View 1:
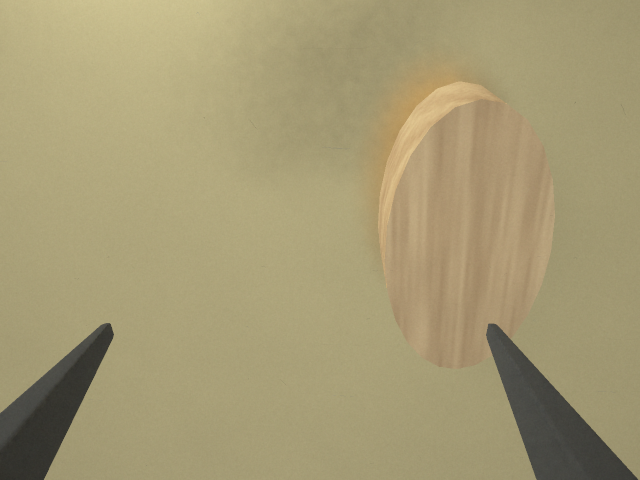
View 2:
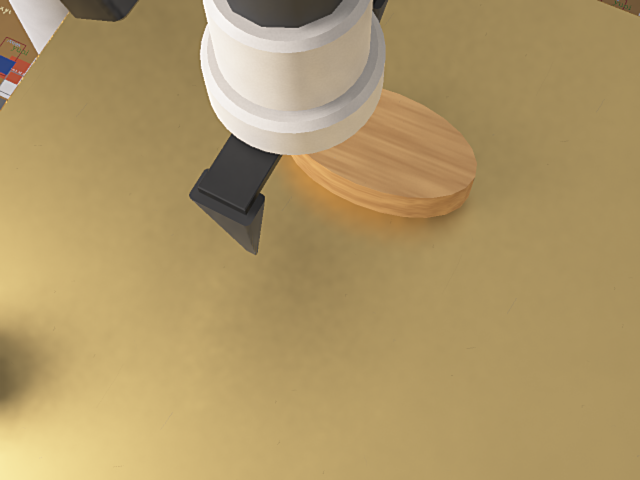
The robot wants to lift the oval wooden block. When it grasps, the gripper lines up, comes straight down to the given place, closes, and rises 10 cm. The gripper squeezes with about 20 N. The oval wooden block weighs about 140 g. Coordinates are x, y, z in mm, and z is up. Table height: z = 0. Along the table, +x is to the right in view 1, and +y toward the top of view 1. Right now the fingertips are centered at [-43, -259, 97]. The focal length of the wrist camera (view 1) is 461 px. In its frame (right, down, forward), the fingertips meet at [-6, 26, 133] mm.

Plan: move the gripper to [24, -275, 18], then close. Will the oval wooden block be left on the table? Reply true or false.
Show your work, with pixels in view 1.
Open fingertips: [337, 242] and [579, 241]
Their height above the table: 18 mm
Way in: clear.
The fingers overlap it by 14 mm from their tips.
Width at the pads: 68 mm
Once gripped, the pads press on it head-on.
Weight: about 140 g
Center of mass: [457, 237], 1 mm horizontally from the middle of where it's gripped
The pads can hold that.
Answer: false

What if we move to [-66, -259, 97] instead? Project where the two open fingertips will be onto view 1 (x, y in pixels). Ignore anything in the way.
[33, 328] and [405, 328]

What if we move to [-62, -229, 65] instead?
[72, 188] and [412, 186]
